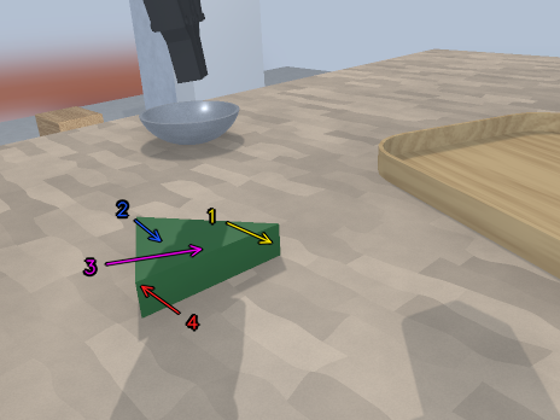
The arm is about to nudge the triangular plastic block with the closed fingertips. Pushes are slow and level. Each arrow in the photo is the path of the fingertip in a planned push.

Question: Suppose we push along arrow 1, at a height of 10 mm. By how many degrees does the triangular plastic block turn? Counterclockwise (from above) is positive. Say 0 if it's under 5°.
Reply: -19
